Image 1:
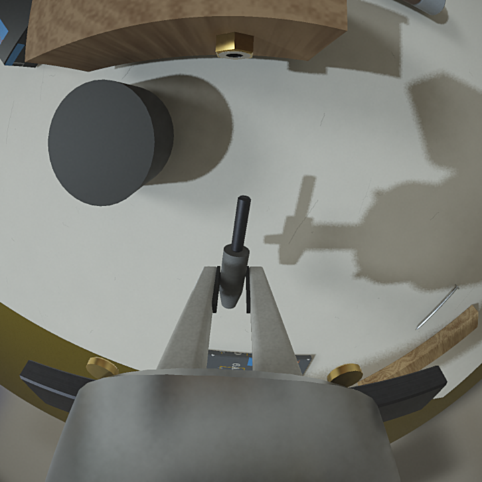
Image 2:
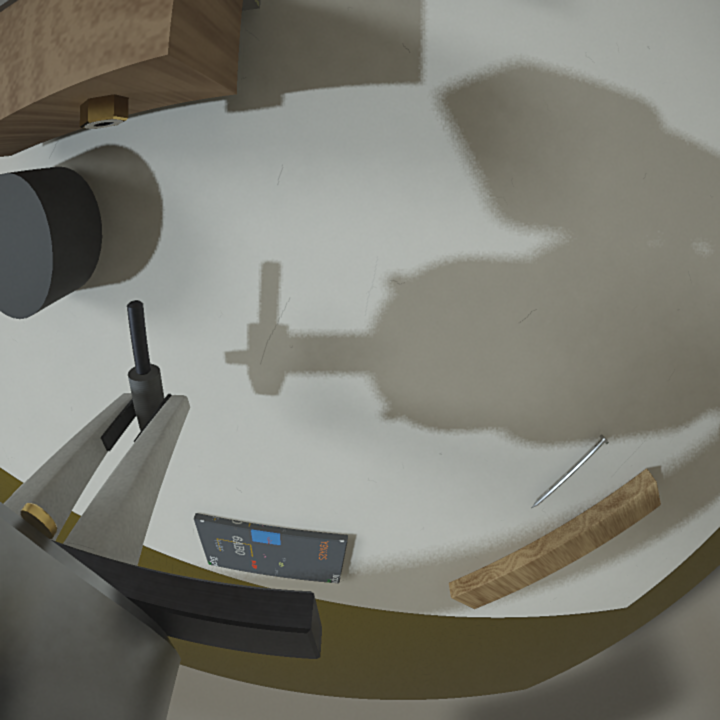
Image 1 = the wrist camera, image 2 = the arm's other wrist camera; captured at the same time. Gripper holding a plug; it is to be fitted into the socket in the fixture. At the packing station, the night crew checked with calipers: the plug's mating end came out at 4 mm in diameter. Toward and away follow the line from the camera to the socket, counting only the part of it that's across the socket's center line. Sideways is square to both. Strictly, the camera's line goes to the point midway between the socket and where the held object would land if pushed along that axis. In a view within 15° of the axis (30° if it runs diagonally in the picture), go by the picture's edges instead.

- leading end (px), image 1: (244, 196)
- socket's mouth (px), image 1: (234, 55)
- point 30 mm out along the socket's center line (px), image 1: (231, 161)
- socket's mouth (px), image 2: (103, 124)
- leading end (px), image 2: (134, 302)
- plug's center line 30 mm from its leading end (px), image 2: (151, 411)
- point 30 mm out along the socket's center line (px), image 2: (113, 258)
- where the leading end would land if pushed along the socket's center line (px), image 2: (118, 119)
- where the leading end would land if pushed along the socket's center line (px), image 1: (250, 55)

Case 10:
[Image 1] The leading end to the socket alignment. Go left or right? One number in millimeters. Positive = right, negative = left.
-4.1

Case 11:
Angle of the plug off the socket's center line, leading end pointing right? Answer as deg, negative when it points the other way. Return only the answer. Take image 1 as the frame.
6

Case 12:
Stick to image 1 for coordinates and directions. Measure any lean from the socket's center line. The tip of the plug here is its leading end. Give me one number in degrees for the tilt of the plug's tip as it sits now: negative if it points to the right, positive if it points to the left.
-6°
